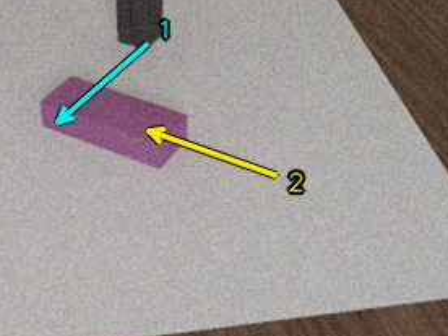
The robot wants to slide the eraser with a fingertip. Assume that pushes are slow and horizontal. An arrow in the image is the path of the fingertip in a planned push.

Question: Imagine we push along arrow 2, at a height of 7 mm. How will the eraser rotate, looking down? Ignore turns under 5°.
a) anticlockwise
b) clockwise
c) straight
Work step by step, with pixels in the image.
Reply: The push goes from (275, 175) to (149, 130).
In the image, it goes mostly left.
The center of mass is at (113, 120).
The push's line passes through the center of mass.
Pushing left, through the center of mass, slides it with almost no turn.
Answer: c
